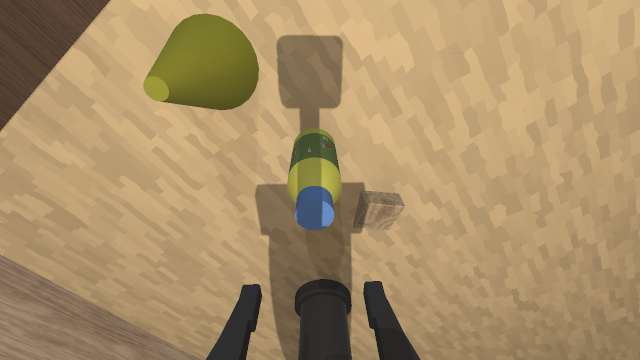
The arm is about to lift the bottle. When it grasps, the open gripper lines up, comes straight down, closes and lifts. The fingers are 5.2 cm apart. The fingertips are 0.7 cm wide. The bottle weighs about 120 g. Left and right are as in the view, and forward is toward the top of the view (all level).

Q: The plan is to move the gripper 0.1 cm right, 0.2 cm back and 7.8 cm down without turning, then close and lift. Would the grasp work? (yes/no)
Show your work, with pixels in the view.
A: Open fingertips: [280, 202] and [347, 201]
Their height above the table: 10.3 cm
Way in: clear.
The fingers overlap it by 1.7 cm from their tips.
Width at the pads: 2.7 cm
Once gripped, the pads press on it head-on.
Weight: about 120 g
Center of mass: [314, 170], 0.1 cm horizontally from the middle of where it's gripped
The pads can hold that.
Answer: yes

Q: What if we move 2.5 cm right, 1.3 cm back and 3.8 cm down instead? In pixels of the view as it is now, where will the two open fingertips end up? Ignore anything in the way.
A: [311, 251] and [390, 250]

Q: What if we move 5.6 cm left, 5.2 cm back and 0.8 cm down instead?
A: [183, 334] and [266, 332]

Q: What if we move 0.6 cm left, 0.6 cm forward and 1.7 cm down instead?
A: [255, 256] and [349, 254]

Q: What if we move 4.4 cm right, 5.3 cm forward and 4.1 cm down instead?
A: [345, 158] and [440, 157]

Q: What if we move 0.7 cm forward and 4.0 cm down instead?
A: [270, 226] and [353, 224]

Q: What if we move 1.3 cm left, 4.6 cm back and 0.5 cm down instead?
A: [250, 331] and [335, 328]

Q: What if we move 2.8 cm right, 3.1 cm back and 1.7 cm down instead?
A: [316, 296] and [399, 294]

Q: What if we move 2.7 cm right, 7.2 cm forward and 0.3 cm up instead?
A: [312, 167] and [457, 164]
